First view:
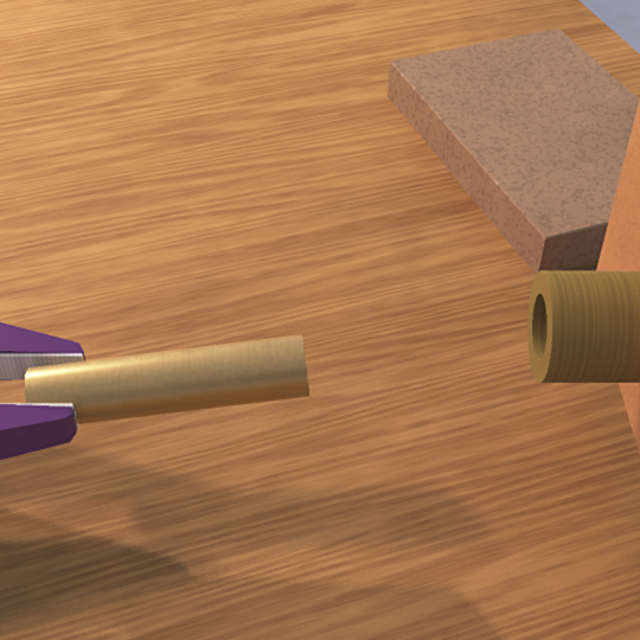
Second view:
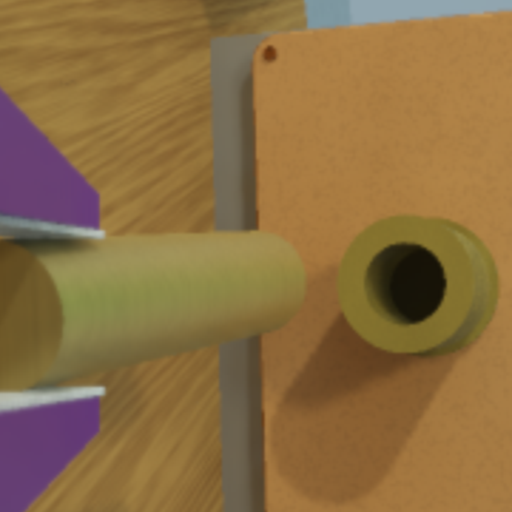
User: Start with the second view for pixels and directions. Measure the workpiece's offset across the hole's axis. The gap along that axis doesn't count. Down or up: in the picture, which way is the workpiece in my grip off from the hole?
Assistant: down
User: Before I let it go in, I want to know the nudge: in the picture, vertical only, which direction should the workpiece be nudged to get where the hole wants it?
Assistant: Up
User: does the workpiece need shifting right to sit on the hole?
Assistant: yes
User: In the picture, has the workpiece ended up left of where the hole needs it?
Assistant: Yes
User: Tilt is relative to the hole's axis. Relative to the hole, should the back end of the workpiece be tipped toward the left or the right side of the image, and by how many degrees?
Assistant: Toward the right side, 6 degrees
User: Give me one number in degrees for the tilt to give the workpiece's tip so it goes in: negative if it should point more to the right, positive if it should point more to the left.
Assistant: +6°
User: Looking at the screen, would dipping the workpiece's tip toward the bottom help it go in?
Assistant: Yes
